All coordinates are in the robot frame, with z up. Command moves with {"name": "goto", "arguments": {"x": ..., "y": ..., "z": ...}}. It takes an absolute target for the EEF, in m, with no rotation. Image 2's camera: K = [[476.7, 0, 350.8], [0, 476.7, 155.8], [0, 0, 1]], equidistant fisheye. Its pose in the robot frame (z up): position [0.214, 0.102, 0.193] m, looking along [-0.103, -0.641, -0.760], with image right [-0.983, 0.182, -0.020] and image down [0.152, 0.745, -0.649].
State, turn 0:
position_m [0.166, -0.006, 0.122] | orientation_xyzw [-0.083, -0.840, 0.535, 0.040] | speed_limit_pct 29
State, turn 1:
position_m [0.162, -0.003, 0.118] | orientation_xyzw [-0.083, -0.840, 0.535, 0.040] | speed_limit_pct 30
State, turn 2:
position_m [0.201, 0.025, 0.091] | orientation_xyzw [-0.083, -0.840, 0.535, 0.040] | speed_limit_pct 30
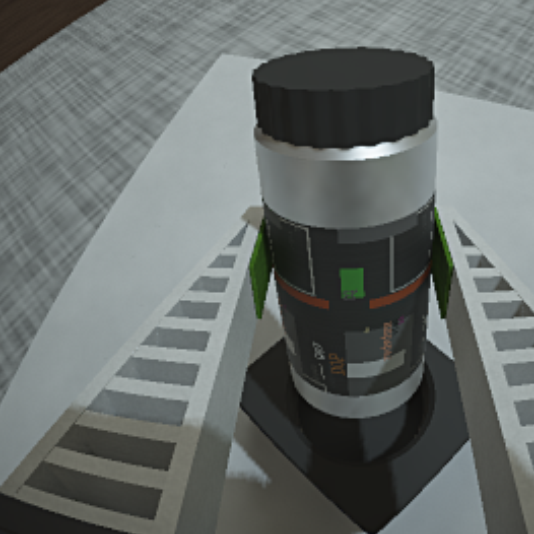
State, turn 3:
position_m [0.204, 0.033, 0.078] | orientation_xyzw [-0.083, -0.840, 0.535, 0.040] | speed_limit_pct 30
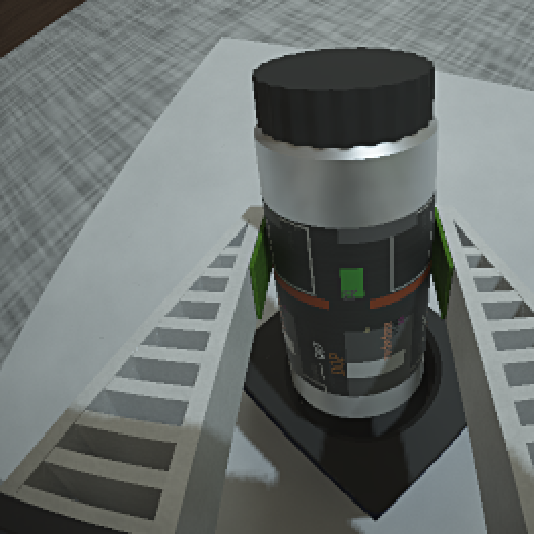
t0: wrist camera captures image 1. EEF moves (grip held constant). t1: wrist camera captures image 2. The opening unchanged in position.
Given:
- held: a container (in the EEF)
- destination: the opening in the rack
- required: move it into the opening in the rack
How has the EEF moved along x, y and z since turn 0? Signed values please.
[0.038, 0.039, -0.044]
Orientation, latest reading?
[-0.083, -0.840, 0.535, 0.040]
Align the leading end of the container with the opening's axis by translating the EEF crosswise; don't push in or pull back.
{"name": "goto", "arguments": {"x": 0.201, "y": 0.030, "z": 0.078}}
